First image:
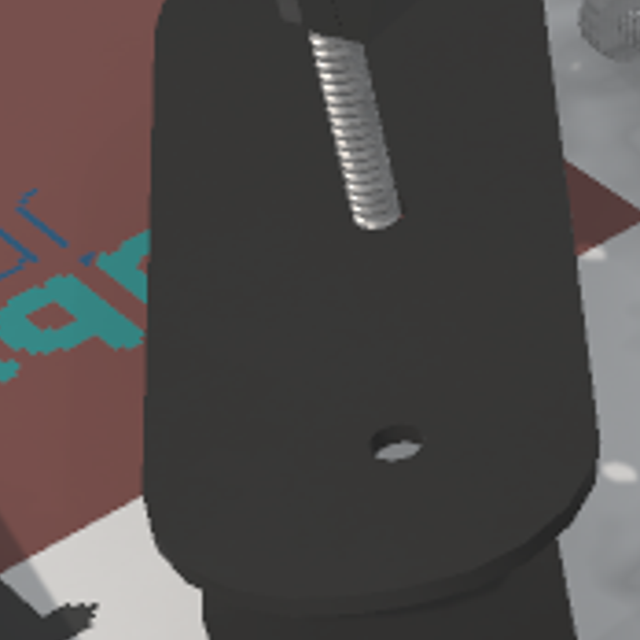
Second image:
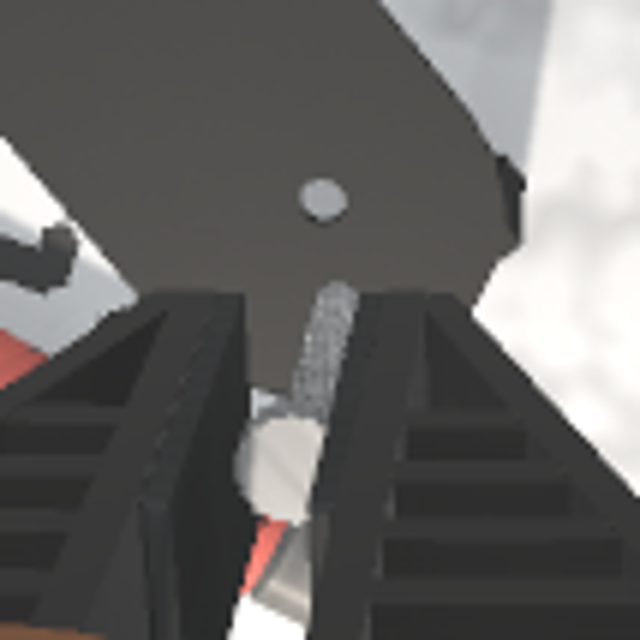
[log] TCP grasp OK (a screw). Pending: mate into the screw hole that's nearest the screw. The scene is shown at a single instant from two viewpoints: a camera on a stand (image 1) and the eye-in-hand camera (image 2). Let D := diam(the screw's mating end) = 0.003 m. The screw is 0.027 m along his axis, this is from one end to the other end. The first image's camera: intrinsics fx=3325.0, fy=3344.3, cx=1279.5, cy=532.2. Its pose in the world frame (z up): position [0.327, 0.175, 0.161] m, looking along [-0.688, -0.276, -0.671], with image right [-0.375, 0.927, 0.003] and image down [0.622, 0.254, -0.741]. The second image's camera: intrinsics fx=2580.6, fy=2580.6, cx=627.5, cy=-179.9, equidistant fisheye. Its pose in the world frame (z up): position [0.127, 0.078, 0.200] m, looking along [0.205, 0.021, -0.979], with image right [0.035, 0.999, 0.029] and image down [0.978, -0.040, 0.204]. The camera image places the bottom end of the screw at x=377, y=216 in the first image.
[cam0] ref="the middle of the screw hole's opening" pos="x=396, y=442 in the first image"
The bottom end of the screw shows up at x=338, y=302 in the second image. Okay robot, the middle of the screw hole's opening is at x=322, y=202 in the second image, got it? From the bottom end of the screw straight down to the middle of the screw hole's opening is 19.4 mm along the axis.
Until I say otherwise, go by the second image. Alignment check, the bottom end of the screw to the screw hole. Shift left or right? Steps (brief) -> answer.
Tip at x=338, y=302, screw hole at x=322, y=202
Gap along the axis ≈ 19.4 mm
Pushed straight in, it lands at x=358, y=204
Its miss has a component of 35.7 px right
Scale that way ≈ 13.22 px/mm
Offset = 35.7 / 13.22 = 2.7 mm
So: Left
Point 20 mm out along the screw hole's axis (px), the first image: x=340, y=196
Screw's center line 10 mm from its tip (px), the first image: x=345, y=80
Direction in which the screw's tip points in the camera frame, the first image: [0.01, 0.75, 0.66]
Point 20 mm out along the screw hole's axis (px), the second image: x=297, y=303
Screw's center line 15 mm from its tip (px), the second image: x=315, y=390
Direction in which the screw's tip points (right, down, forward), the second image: [-0.01, -0.19, 0.98]
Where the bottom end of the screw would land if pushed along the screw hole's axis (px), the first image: x=430, y=454
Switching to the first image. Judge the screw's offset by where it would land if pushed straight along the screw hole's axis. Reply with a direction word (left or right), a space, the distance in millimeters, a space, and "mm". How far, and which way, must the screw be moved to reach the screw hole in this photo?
left 1.9 mm
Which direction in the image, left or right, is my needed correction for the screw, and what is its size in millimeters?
Left, 1.9 mm
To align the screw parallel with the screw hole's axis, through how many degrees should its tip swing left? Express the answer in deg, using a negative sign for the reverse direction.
+1
